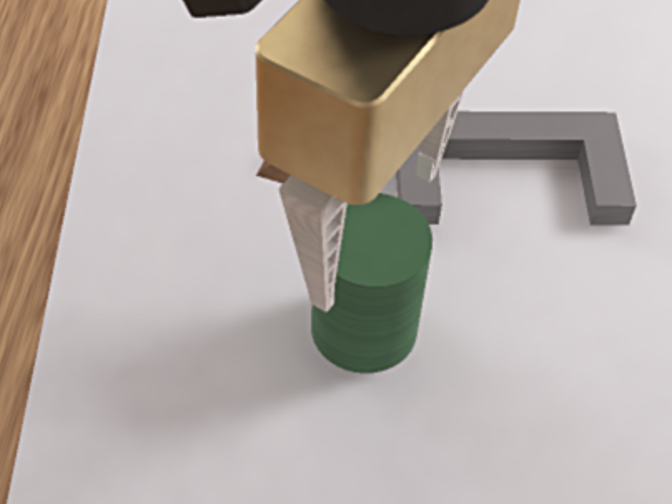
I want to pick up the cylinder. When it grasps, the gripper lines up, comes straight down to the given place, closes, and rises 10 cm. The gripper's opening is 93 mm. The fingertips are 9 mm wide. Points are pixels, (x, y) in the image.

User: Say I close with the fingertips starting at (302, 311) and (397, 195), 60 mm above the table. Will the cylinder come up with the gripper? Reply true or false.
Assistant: true
